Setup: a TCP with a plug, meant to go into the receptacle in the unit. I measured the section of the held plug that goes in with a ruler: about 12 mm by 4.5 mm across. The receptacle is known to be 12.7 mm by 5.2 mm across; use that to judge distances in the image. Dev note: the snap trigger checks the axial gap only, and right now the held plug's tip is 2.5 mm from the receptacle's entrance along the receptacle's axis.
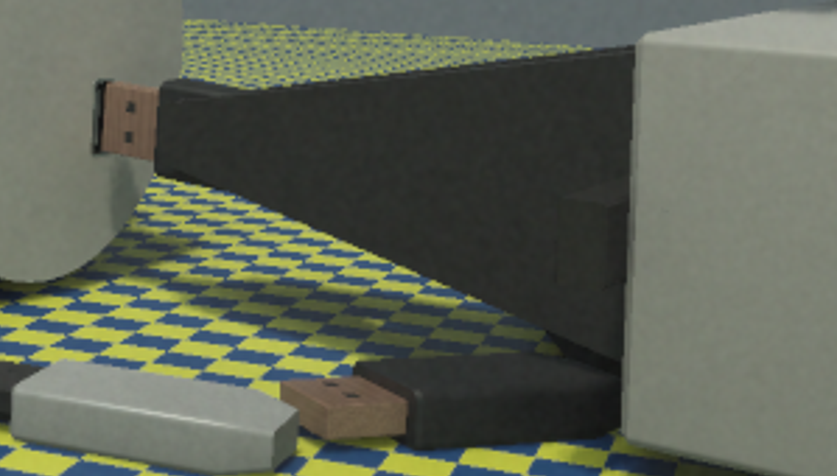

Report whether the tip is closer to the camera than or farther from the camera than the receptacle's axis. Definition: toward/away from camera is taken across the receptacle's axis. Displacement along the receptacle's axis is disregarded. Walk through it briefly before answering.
Tip at (110, 115), receptacle at (103, 117)
Gap along the axis ≈ 2.5 mm
Pushed straight in, it lands at (98, 114)
Its miss has a component of 4.9 px closer to the camera
Scale that way ≈ 3.28 px/mm
Offset = 4.9 / 3.28 = 1.5 mm
Answer: Closer
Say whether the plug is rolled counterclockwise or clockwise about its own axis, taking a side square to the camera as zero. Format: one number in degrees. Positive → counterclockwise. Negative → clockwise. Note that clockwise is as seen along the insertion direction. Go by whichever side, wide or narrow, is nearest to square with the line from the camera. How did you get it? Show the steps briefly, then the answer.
Across its tip, its midline runs from (108, 149) to (112, 82)
Square to the camera, that would run from (104, 149) to (116, 82)
So it's rolled about 12° counterclockwise
Answer: +12
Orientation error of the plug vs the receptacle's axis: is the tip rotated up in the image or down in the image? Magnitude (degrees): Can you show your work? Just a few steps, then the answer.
Tip at (110, 115)
10 mm back along its center line: (158, 125)
If it were straight, that would be at (157, 122)
The difference has a component of 2.6 px down in the image
At about 5.84 px/mm, that's 2.6 / 5.84 = 0.4 mm
Its tail end leans asin(0.4 / 10) = 2° that way, so its tip points up in the image
Answer: 2 deg up
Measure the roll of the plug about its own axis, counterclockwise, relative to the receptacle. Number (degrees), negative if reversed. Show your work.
Across its tip, its midline runs from (108, 149) to (112, 82)
Matched to the receptacle, that would run from (107, 149) to (113, 81)
So it's rolled about 2° counterclockwise
Answer: +2
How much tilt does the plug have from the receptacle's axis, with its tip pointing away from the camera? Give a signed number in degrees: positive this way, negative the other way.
-1
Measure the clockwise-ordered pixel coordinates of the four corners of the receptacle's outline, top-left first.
(95, 82), (113, 80), (110, 152), (92, 154)
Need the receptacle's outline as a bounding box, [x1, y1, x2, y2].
[92, 80, 113, 154]
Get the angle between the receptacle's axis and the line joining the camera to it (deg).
55
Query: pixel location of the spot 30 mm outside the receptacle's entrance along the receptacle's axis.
(250, 137)
